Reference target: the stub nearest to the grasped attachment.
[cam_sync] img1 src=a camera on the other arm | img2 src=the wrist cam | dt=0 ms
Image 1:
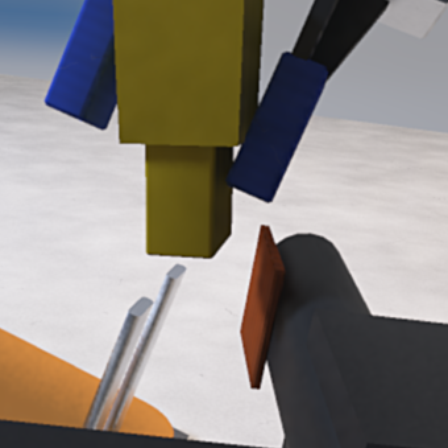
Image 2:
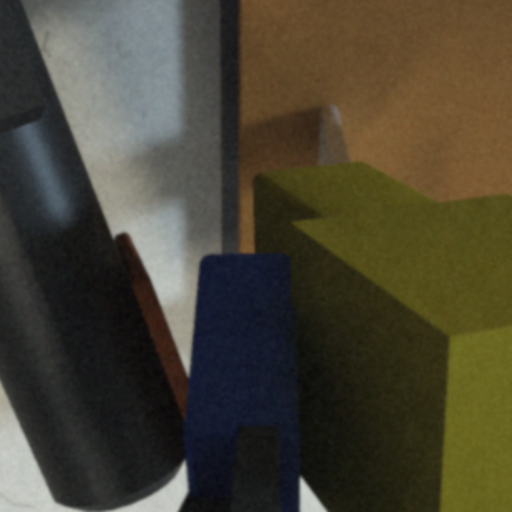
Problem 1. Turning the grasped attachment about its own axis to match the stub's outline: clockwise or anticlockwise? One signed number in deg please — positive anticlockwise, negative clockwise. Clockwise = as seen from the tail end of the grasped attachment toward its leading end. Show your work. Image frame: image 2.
Across its leading end, its midline runs from [309, 165] to [310, 352]
Matched to the stub, that would run from [312, 165] to [307, 352]
So it's rolled about 2° anticlockwise
Final answer: -2
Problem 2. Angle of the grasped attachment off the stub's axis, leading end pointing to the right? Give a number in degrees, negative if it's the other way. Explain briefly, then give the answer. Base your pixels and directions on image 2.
Leading end at [309, 262]
20 mm back along its center line: [426, 353]
If it were straight, that would be at [318, 357]
The difference has a component of 108.2 px to the right
At about 14.86 px/mm, that's 108.2 / 14.86 = 7.3 mm
Its tail end leans asin(7.3 / 20) = 21° that way, so its leading end points to the left
Final answer: -21
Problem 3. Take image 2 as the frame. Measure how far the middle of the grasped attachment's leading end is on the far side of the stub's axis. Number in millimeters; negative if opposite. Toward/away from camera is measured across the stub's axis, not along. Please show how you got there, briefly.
Image 2: leading end at [309, 262], stub at [346, 231]
Image 1: leading end at [191, 244], stub at [141, 306]
Let g be the gap along the axis, d the offset away from image 2's camera, and s the offset to the right in image 2
s ≈ -3.5 mm
In image 2 it looks 1.9 mm out along the axis: 0.29 g + 0.95 d + 0.05 s = 1.9
In image 1 it looks 11.4 mm out along the axis: 0.92 g + 0.4 d = 11.4
Solving: g = 13.2 mm, d = -1.8 mm
Final answer: -1.8
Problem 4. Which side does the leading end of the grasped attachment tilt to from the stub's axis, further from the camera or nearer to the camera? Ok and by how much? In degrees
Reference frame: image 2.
Nearer, 4 degrees
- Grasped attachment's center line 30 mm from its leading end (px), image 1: [192, 36]
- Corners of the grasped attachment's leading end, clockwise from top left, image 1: [144, 255], [171, 231], [232, 235], [213, 259]
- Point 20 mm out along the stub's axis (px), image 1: [186, 192]
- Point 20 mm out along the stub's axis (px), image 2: [360, 305]
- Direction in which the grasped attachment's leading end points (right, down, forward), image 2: [-0.39, -0.40, 0.83]
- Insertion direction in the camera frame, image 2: [-0.02, -0.41, 0.91]
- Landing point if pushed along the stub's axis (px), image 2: [306, 217]
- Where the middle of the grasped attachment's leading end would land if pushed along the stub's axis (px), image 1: [160, 319]
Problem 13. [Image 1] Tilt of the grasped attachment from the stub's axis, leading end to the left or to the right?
Right
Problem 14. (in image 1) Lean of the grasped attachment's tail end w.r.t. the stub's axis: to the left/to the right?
Left
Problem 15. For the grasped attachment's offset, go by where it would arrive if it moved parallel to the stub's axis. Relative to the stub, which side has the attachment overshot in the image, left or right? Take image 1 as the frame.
Right
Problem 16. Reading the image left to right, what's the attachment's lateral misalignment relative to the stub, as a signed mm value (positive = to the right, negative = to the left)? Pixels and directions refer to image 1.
+3.6 mm
